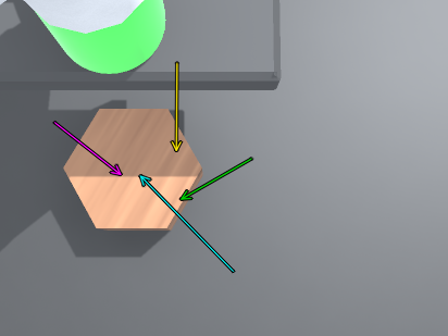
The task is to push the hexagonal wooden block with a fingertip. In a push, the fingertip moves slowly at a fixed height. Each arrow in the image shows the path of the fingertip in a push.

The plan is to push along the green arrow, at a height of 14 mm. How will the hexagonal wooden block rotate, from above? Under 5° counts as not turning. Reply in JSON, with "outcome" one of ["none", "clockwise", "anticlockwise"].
{"outcome": "clockwise"}

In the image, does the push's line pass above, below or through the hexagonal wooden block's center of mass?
Below it

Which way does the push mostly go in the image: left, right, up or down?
left
